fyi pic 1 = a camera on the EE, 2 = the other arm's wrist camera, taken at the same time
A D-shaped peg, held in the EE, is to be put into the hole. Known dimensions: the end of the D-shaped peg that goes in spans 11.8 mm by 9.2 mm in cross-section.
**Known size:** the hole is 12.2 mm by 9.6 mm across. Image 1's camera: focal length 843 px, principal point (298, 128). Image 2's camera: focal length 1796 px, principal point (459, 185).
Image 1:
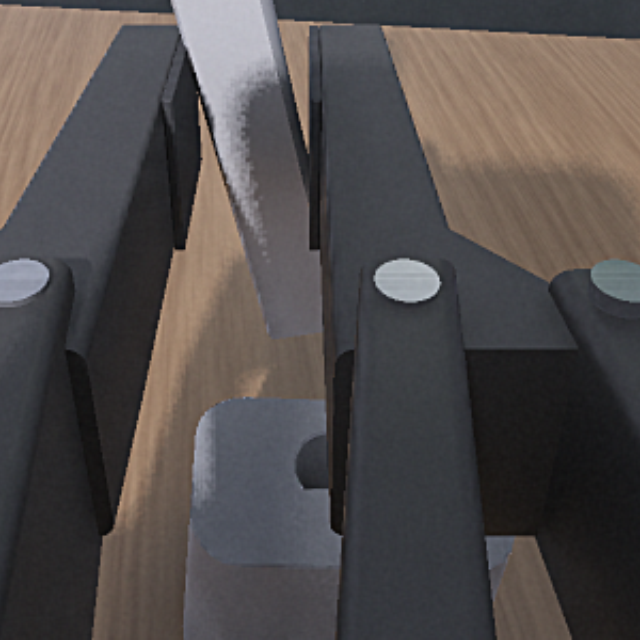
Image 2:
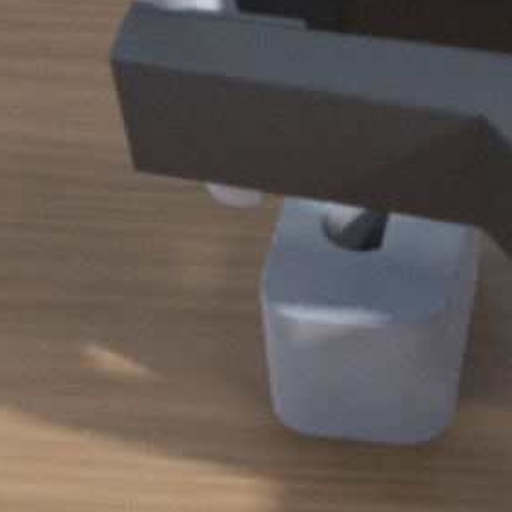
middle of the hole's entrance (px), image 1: (338, 466)
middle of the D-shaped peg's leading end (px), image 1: (305, 318)
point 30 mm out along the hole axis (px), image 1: (369, 302)
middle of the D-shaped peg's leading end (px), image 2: (245, 169)
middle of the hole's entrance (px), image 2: (362, 220)
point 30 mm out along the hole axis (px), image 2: (354, 61)
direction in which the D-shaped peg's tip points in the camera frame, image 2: [0.06, 0.50, 0.86]
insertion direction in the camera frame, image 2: [0.00, 0.73, 0.68]
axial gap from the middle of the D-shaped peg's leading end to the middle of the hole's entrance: 1.32 cm
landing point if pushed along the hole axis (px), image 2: (253, 236)
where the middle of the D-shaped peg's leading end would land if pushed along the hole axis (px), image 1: (295, 383)

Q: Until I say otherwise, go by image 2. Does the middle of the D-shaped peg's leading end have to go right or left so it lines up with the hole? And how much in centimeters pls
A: right, 1.60 cm

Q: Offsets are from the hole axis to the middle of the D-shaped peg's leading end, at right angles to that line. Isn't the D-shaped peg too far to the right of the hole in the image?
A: No

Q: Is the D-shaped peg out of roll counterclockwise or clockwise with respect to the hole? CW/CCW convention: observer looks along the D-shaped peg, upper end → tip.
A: clockwise

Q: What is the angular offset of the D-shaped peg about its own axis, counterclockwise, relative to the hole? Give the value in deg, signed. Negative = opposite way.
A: -3

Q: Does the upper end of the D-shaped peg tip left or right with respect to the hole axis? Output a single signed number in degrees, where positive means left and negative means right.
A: 5

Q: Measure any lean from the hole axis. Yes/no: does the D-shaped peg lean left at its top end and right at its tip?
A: yes

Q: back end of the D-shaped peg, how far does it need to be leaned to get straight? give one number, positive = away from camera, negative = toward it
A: +17°

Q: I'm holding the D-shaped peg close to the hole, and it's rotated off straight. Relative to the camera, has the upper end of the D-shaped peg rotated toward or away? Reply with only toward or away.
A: toward

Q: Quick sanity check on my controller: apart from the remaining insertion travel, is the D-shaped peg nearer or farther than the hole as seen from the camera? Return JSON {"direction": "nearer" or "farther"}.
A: {"direction": "nearer"}

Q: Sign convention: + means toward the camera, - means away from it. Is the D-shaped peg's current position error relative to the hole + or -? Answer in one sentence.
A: The error is +.
